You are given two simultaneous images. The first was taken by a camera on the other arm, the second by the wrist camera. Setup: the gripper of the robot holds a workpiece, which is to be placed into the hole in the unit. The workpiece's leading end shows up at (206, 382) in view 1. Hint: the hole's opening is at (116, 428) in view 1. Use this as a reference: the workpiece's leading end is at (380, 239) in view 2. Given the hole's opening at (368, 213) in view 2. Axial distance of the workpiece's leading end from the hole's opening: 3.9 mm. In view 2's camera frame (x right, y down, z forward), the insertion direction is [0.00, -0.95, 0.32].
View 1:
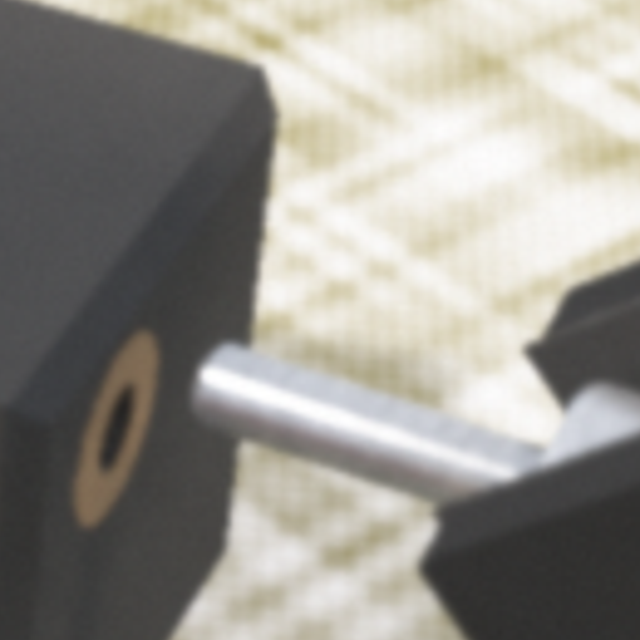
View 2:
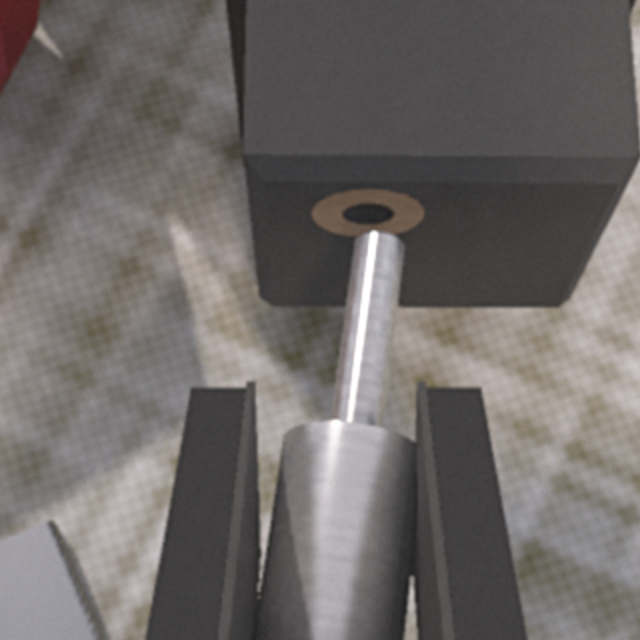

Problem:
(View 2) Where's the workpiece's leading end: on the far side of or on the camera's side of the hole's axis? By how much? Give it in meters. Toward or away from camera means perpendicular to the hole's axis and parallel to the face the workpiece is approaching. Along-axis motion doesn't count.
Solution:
Camera's side, 0.0035 m
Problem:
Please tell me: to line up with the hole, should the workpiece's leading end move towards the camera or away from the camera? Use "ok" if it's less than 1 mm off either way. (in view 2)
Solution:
Away
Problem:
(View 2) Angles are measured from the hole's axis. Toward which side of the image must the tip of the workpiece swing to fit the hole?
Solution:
Left
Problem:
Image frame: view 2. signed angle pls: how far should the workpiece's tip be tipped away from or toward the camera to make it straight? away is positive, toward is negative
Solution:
-5°
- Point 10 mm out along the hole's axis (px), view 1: (318, 492)
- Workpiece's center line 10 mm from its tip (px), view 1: (403, 446)
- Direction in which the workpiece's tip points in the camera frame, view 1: [-0.87, -0.25, 0.42]
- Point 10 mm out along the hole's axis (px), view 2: (369, 325)
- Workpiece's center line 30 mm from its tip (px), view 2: (333, 604)
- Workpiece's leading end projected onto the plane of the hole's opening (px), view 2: (380, 195)
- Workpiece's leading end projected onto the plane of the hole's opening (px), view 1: (129, 357)
